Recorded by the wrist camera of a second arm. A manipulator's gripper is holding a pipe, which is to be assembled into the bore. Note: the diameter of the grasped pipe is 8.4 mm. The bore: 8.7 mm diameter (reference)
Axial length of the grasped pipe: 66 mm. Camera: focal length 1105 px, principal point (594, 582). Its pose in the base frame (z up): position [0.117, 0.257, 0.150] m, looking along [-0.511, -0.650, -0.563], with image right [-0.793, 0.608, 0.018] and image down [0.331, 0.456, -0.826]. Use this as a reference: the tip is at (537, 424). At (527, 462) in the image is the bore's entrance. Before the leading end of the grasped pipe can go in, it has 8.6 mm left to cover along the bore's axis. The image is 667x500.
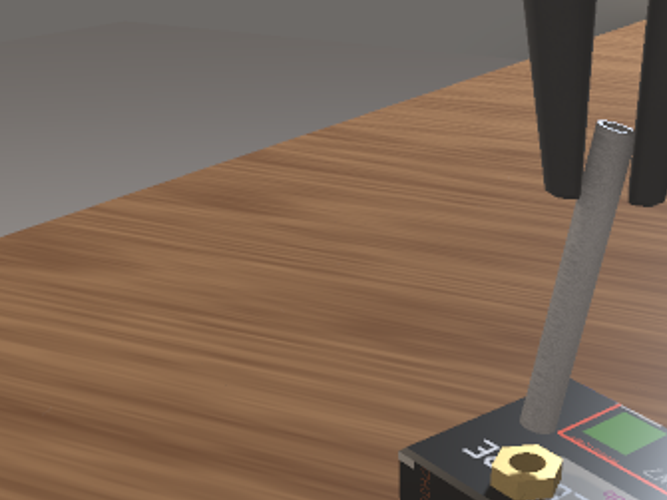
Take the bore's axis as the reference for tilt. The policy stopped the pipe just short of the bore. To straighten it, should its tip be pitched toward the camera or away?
Its tip should be pitched away from the camera.
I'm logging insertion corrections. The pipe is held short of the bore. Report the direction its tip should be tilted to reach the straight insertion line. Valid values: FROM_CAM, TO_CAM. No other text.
FROM_CAM
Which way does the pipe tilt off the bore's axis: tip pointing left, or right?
left
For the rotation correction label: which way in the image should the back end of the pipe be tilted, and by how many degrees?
Left, 10°
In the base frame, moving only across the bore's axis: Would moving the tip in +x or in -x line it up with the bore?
+x
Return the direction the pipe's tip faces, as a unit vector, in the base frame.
[0.20, -0.14, -0.97]
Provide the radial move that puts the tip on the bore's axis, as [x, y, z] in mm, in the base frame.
[3.1, 1.0, 0.0]
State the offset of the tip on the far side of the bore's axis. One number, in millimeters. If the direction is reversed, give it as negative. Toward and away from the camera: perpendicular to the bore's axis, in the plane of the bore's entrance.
2.7
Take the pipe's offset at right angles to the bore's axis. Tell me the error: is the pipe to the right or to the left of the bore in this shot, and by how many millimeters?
To the right, 1.8 millimeters
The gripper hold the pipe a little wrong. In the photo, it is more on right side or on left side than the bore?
Right side
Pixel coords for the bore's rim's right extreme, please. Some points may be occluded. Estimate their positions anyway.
(546, 463)
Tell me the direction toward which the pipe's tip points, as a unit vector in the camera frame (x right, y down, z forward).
[-0.26, 0.80, 0.53]
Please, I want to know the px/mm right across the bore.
4.3
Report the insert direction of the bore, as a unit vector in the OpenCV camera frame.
[-0.09, 0.79, 0.61]
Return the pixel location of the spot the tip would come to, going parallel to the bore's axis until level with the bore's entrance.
(535, 456)
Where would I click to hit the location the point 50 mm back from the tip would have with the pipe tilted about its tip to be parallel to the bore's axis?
(551, 207)
